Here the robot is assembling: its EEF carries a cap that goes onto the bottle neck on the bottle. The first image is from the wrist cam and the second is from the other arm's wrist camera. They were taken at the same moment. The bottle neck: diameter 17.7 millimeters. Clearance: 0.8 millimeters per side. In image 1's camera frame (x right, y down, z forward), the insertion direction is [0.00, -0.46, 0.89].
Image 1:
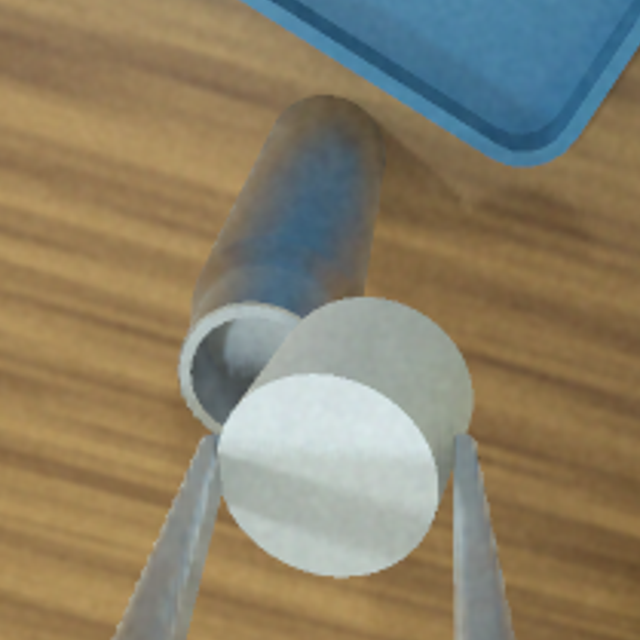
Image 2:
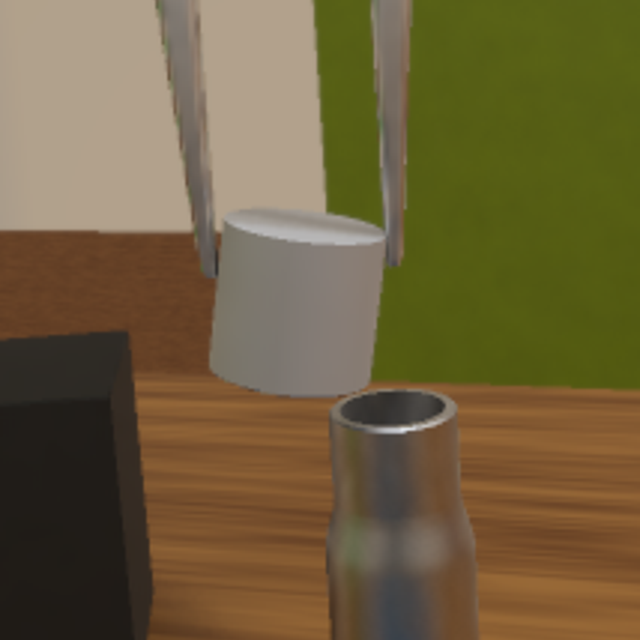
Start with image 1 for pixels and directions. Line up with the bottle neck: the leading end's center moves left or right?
left
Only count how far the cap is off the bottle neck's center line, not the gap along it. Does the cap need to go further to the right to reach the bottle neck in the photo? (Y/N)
N
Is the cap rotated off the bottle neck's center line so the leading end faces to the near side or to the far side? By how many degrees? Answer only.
near side, 4°
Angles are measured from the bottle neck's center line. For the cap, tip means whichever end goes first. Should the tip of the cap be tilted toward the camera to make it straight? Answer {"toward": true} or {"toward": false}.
{"toward": false}
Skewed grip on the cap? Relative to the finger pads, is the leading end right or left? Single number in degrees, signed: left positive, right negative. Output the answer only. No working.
-10
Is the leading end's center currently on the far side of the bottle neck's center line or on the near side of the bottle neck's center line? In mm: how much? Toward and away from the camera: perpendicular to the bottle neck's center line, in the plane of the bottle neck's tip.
near side, 4.3 mm
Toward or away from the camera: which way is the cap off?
Toward the camera
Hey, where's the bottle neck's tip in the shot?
(255,377)
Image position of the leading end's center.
(373,391)
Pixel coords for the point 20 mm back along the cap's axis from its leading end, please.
(327,477)
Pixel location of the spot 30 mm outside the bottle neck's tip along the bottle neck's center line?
(214,503)
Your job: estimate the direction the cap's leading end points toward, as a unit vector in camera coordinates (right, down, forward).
[0.18, -0.47, 0.87]
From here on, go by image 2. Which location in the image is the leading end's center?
(289,373)
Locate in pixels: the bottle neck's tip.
(392,407)
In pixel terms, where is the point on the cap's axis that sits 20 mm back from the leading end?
(305,228)
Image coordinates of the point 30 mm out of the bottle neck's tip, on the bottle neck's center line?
(380,192)
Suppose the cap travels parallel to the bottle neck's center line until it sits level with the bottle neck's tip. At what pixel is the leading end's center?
(292,416)
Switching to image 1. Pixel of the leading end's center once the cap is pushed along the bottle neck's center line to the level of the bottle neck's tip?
(376,369)
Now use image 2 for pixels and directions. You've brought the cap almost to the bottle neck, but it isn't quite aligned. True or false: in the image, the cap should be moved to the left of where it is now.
False
